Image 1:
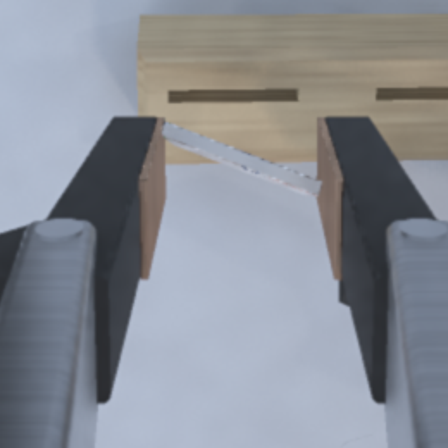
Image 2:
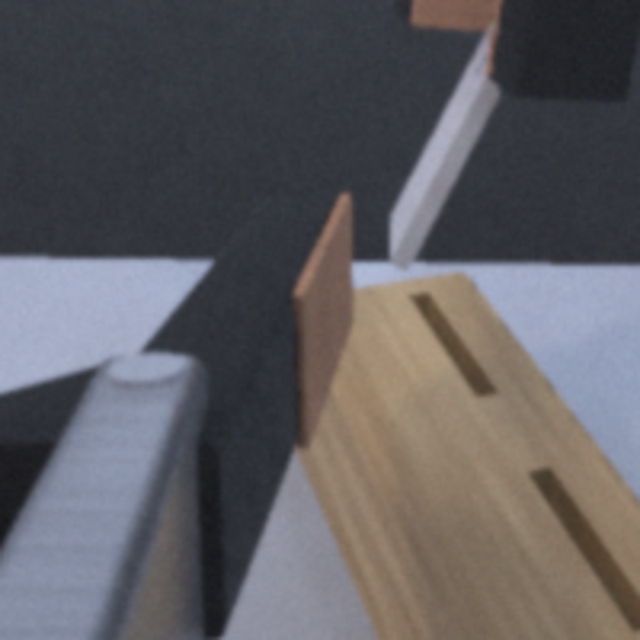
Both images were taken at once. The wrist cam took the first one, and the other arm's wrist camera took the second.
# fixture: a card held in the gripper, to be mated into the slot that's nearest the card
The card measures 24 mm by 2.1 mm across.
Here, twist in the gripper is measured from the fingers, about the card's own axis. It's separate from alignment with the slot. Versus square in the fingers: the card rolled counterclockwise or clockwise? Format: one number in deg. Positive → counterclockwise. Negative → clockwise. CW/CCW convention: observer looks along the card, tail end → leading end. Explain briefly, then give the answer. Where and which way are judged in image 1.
Across its leading end, its midline runs from [176, 139] to [305, 189]
Square in the fingers, that would run from [172, 164] to [309, 164]
So it's rolled about 21° clockwise
Answer: -21
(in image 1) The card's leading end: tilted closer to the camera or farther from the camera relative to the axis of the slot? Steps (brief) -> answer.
Leading end at [241, 164]
30 mm back along its center line: [241, 158]
If it were straight, that would be at [255, 263]
The difference has a component of 91.0 px closer to the camera
At about 6.1 px/mm, that's 91.0 / 6.1 = 14.9 mm
Its tail end leans asin(14.9 / 30) = 30° that way, so its leading end points farther from the camera
Answer: farther
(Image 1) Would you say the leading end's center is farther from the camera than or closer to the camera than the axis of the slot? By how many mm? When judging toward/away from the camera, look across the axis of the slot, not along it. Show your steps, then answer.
Image 1: leading end at [241, 164], slot at [234, 95]
Image 2: leading end at [398, 242], slot at [451, 341]
Let g be the gap along the axis, d the offset away from image 1's camera, and s the offset to the right in image 1
s ≈ -0.6 mm
In image 1 it looks 11.9 mm out along the axis: 0.41 g + 0.91 d = 11.9
In image 2 it looks 10.8 mm out along the axis: 0.87 g - 0.24 d - 0.44 s = 10.8
Solving: g = 14.0 mm, d = 6.8 mm
Answer: farther, 6.8 mm
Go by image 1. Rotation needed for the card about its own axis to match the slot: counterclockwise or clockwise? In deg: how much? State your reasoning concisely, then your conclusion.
Across its leading end, its midline runs from [176, 139] to [305, 189]
Matched to the slot, that would run from [172, 164] to [309, 164]
So it's rolled about 21° clockwise
Answer: counterclockwise, 21°
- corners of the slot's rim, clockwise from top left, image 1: [167, 90], [299, 88], [299, 101], [168, 103]
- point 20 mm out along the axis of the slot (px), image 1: [241, 145]
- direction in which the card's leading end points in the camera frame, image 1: [0.00, 0.20, 0.98]
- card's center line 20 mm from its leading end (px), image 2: [480, 84]
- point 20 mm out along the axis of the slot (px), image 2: [454, 184]
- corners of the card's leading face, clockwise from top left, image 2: [390, 216], [405, 224], [407, 272], [389, 263]
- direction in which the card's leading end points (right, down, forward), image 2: [-0.46, 0.89, 0.01]
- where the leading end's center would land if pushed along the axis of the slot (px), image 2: [396, 353]
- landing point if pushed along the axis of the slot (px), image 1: [235, 128]
